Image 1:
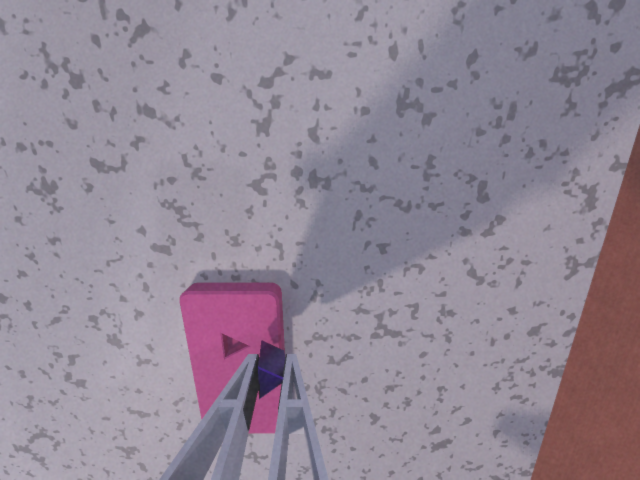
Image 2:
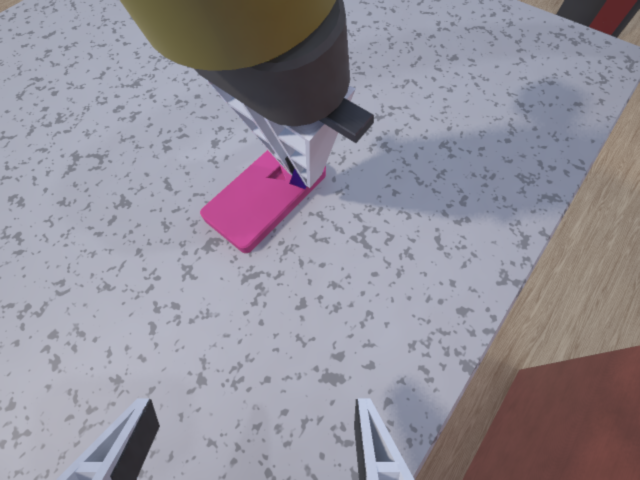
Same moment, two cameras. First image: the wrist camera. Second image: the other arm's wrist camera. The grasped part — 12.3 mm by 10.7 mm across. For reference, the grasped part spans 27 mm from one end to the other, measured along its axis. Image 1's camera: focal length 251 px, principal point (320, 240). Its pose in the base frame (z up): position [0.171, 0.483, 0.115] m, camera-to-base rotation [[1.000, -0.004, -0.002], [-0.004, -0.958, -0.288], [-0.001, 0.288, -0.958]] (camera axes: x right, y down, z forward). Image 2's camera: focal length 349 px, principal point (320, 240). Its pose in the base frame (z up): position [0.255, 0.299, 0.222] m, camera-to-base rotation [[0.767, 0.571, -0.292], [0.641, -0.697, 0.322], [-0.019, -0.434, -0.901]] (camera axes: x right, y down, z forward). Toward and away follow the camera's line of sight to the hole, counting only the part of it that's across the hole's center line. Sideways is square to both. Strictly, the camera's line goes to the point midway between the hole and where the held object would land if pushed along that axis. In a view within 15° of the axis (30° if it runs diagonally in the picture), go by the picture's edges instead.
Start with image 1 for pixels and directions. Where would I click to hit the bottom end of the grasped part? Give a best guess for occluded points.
(269, 351)
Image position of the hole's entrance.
(231, 346)
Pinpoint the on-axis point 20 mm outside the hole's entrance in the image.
(215, 379)
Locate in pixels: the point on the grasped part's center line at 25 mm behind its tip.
(268, 379)
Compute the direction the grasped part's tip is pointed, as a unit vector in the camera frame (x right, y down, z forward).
[-0.18, 0.02, 0.98]
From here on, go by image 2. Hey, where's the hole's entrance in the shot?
(277, 174)
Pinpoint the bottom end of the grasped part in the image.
(297, 183)
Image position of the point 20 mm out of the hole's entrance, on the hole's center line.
(273, 156)
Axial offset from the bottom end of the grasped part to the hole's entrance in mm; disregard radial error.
4.9 mm
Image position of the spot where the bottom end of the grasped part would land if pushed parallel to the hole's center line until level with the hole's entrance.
(298, 187)
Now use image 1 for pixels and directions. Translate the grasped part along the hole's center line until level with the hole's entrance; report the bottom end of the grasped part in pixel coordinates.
(271, 344)
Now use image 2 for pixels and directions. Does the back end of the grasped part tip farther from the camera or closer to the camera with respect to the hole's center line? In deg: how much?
farther, 3°
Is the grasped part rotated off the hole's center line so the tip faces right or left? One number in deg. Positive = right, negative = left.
-20
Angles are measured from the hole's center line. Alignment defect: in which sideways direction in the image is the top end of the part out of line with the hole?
Right
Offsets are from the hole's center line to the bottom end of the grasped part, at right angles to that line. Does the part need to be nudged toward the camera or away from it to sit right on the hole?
Away from it
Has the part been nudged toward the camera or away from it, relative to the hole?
Toward it
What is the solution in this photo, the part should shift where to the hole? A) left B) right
A
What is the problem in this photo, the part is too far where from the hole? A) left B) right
B
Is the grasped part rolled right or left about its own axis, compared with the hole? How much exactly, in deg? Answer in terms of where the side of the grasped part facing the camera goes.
0°
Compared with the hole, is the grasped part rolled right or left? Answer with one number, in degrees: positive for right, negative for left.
0
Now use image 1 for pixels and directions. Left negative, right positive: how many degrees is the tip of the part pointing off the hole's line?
-3°
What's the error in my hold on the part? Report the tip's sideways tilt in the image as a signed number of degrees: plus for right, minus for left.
-3°
